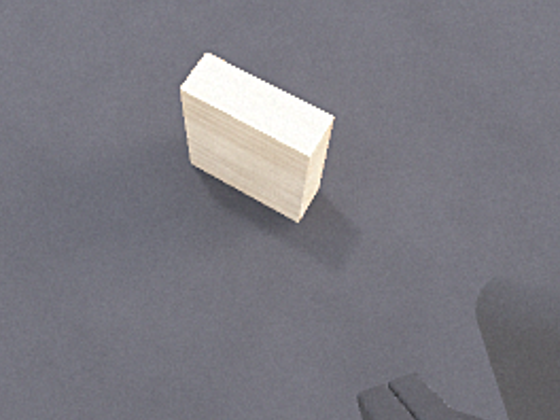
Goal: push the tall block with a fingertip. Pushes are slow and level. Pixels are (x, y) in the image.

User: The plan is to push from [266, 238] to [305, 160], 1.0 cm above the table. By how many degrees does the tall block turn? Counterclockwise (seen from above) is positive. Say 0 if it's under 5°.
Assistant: 48
